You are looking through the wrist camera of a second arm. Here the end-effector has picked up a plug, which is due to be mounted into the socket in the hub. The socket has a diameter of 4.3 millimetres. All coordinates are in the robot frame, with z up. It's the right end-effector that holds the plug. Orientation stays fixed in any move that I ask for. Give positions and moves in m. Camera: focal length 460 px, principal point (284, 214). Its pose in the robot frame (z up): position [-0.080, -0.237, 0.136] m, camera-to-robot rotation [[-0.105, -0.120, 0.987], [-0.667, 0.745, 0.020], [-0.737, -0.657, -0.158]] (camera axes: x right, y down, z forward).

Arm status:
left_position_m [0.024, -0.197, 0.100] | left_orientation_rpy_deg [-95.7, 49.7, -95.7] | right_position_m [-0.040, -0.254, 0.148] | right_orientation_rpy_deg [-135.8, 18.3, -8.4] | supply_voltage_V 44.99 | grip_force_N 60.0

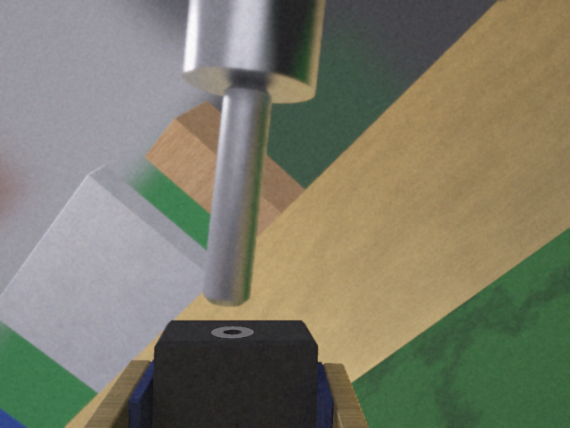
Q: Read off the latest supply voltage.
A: 44.99 V
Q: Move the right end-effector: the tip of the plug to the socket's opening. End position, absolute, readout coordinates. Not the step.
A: [0.023, -0.234, 0.130]
